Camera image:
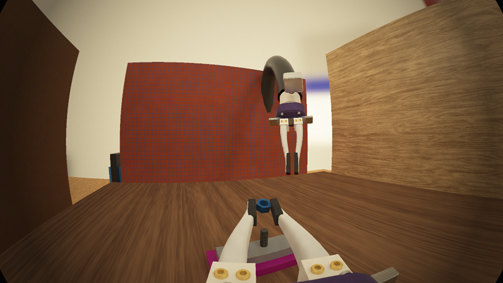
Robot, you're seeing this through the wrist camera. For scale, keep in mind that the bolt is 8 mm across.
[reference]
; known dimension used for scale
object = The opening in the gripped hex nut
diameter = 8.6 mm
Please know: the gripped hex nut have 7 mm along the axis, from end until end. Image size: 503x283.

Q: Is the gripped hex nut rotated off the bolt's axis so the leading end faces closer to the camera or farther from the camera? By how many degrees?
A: 18° farther
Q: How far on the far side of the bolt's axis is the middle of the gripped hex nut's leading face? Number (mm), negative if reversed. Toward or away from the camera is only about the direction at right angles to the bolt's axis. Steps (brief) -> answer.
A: Leading end at (262, 208), bolt at (264, 229)
Gap along the axis ≈ 22.2 mm
Pushed straight on, it lands at (262, 229)
Its miss has a component of 0.7 px farther from the camera
Scale that way ≈ 0.48 px/mm
Offset = 0.7 / 0.48 = 1.5 mm
=> 1.5
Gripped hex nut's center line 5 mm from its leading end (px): (263, 204)
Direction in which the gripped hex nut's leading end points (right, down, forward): [-0.16, 0.94, 0.31]
